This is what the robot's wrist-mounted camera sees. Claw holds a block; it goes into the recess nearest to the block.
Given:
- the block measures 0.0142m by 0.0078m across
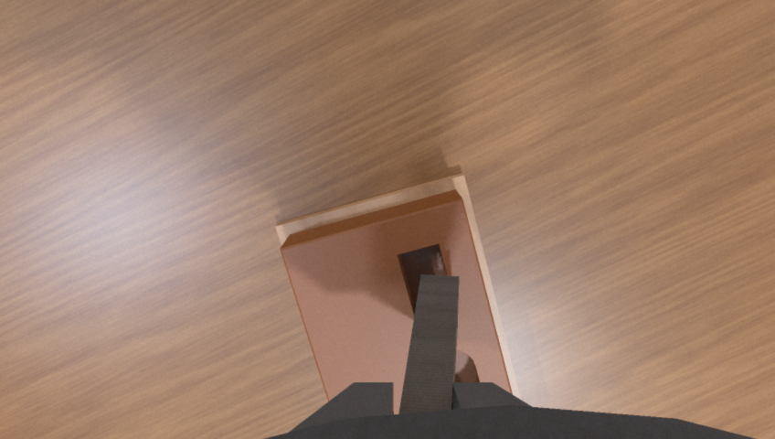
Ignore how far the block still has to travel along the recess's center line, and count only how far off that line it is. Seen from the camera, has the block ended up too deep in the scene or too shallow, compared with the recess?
Too deep

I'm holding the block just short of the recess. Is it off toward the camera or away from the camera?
It's off away from the camera.

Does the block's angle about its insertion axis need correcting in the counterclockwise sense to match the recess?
Yes.

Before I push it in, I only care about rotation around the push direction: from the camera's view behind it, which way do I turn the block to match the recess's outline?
Counterclockwise

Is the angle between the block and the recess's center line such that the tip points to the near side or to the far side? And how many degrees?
Near side, 14.5°

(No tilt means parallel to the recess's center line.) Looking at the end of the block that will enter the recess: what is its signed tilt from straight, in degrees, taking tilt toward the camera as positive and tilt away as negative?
14.5°

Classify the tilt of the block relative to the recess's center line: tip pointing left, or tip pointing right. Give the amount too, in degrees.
Right, 11.2°

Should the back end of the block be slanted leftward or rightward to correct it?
It should be slanted rightward.
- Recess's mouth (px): [427, 283]
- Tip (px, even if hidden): [439, 302]
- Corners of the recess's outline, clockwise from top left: [396, 254], [439, 243], [457, 311], [415, 321]
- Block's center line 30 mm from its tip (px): [429, 406]
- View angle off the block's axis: 35.3°
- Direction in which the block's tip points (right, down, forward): [0.13, -0.46, 0.88]
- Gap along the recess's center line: 4.0 mm
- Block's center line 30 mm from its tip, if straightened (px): [454, 362]
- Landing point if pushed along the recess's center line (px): [438, 296]
